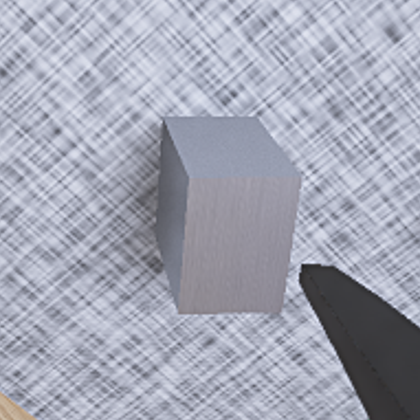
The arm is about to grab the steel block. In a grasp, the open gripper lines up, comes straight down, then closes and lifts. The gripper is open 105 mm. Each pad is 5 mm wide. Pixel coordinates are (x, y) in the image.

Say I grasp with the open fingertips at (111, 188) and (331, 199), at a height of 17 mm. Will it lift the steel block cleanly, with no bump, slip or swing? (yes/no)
yes
